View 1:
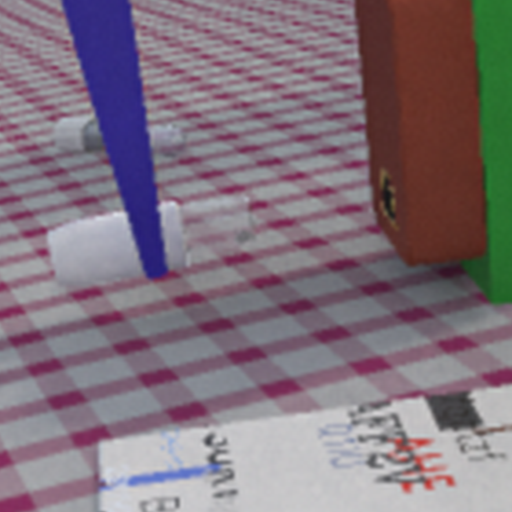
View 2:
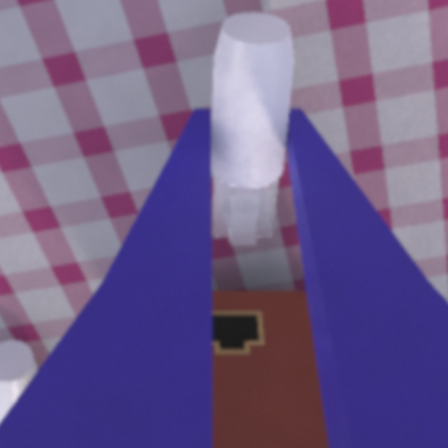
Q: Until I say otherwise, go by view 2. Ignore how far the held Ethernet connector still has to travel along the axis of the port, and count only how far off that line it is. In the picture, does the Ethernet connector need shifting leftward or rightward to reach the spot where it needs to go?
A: It needs shifting leftward.
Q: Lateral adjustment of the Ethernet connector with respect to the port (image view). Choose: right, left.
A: Left
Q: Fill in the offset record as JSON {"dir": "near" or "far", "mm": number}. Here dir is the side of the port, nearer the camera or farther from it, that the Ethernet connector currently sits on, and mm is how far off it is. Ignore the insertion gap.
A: {"dir": "far", "mm": 1}
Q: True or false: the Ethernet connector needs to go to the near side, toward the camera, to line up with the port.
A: True
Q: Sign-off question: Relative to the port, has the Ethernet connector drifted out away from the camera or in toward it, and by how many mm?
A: Out away from the camera, 1 mm
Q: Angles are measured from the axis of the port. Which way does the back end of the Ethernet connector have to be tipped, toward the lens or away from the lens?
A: Toward the lens
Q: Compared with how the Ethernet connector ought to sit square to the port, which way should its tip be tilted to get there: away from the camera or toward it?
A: Away from the camera
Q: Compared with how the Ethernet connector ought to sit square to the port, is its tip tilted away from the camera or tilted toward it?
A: Toward it
